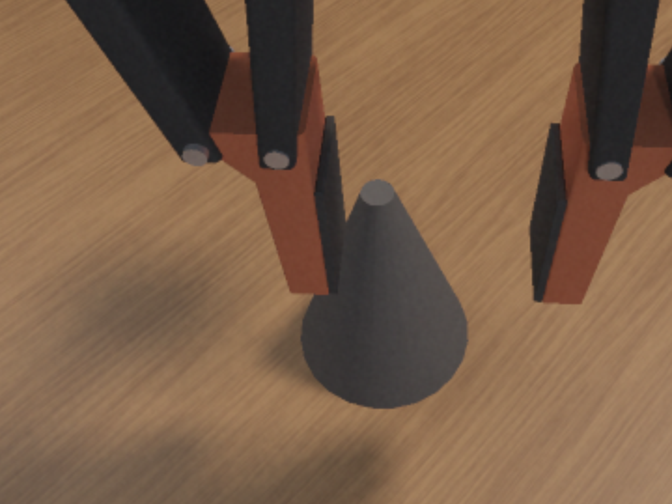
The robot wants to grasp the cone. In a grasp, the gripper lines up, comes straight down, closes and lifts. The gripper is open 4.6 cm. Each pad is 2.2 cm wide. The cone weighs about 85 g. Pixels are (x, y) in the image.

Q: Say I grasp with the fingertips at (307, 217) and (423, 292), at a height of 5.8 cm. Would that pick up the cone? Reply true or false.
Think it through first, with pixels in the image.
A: Way in: clear.
The fingers overlap it by 2.2 cm from their tips.
Width at the pads: 2.3 cm
Once gripped, the pads press on it about 20° from head-on.
Weight: about 85 g
Center of mass: (382, 296), 0.4 cm horizontally from the middle of where it's gripped
The pads can hold that.
Answer: true
